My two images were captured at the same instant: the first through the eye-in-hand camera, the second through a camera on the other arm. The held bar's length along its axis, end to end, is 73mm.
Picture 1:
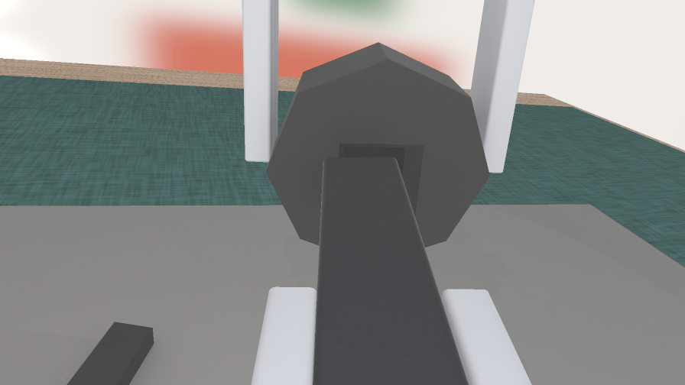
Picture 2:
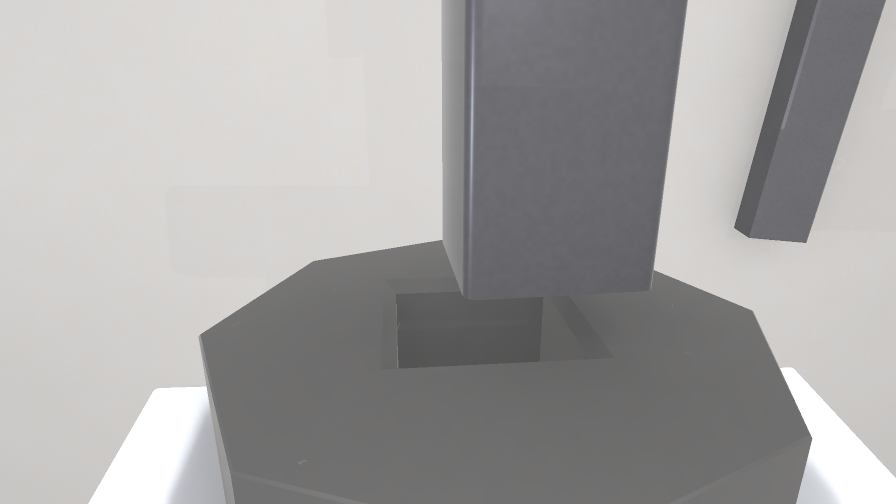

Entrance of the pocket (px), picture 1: (379, 182)
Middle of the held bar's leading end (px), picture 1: (359, 190)
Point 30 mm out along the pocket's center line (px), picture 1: (391, 239)
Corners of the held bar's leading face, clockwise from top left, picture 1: (323, 157), (397, 156), (393, 220), (324, 221)
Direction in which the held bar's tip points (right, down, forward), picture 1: [-0.02, -0.47, 0.88]
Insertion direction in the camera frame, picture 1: [-0.02, -0.47, 0.88]
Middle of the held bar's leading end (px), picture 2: (535, 261)
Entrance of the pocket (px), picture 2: (482, 312)
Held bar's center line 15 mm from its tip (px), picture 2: (542, 132)
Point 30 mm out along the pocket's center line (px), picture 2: (487, 50)
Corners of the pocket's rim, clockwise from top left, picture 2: (395, 283), (544, 277), (594, 351), (396, 360)
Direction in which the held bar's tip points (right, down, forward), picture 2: [0.00, 0.94, 0.33]
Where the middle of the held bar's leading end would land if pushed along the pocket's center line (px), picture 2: (533, 313)
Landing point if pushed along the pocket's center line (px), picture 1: (358, 179)
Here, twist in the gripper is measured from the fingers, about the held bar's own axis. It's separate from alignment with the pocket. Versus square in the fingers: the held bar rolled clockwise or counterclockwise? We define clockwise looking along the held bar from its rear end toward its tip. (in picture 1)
Counterclockwise
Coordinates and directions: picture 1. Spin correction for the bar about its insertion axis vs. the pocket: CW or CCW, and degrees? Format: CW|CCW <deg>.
CW 2
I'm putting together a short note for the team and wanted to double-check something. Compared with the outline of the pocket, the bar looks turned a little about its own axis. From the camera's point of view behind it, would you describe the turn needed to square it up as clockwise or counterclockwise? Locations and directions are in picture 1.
Clockwise
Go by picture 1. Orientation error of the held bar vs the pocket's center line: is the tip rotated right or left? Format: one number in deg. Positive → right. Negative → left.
0
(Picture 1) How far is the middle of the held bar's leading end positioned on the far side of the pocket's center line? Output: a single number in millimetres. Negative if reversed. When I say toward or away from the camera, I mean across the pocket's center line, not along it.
-1.9
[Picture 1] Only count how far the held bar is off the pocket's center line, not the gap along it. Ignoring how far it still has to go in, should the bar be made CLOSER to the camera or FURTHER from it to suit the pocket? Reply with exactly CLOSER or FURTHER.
FURTHER
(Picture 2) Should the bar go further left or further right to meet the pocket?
left
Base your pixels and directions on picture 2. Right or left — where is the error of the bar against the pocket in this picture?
Right
